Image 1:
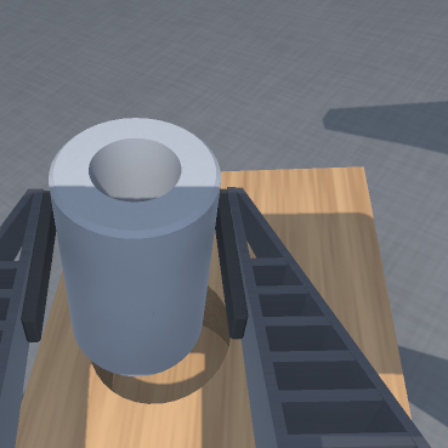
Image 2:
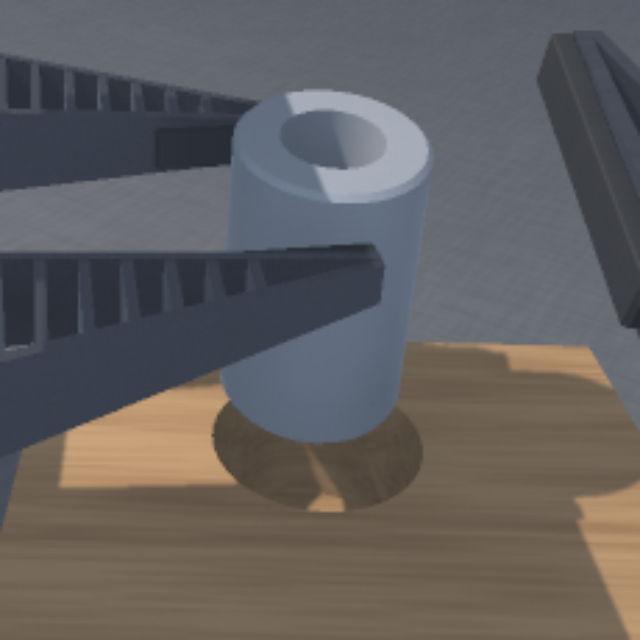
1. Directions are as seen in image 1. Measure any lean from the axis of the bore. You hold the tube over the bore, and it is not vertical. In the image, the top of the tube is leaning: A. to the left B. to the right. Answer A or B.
B

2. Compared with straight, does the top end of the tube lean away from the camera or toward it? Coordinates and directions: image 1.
toward

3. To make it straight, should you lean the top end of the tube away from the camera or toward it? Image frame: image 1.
away

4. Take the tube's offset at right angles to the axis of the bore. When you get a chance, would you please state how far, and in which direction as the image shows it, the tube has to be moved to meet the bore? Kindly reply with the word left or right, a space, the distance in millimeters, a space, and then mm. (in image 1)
right 3.3 mm

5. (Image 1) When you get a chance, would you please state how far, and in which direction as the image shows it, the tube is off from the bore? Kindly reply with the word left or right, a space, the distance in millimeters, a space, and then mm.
left 3.3 mm

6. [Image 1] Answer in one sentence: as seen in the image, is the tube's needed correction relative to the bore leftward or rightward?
Its needed correction is rightward.
